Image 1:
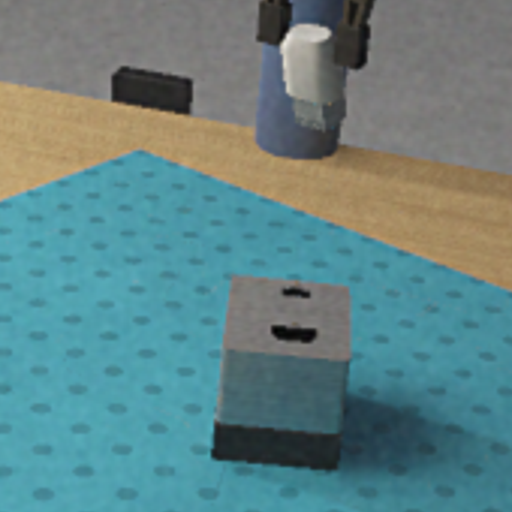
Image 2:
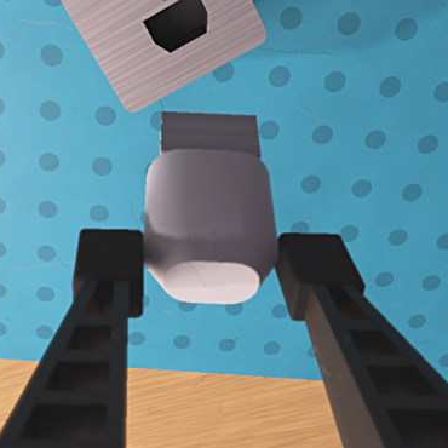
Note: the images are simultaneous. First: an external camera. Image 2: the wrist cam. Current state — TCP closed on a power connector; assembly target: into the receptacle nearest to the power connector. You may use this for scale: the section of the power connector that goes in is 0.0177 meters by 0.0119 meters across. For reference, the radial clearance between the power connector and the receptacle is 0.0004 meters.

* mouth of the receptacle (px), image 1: [294, 334]
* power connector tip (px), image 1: [318, 119]
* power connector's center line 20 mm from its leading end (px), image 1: [313, 72]
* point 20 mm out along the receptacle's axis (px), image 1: [299, 289]
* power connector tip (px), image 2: [206, 137]
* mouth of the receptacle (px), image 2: [178, 24]
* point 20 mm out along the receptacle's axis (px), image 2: [182, 41]
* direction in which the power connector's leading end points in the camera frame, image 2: [0.04, -0.74, 0.68]
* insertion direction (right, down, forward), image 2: [-0.01, -0.51, 0.86]
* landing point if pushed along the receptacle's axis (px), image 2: [181, 27]
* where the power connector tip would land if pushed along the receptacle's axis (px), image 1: [294, 335]

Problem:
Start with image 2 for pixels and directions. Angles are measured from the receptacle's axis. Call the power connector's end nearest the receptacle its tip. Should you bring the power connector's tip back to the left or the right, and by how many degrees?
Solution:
The left, 3°

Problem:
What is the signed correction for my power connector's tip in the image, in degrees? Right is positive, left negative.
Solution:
-3°

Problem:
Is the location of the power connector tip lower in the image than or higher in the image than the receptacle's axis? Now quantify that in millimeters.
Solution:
1 mm lower

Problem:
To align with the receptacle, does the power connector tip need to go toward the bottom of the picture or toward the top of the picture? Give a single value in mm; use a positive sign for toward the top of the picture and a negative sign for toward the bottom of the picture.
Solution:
+1

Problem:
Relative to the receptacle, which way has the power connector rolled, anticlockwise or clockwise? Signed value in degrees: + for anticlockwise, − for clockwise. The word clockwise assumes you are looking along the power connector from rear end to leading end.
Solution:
-31

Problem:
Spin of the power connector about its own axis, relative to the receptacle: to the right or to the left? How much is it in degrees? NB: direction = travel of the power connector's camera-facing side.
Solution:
31 degrees right

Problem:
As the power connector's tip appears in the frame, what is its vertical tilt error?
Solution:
Tip tilted up

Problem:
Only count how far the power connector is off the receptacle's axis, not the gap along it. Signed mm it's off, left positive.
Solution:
-1 mm
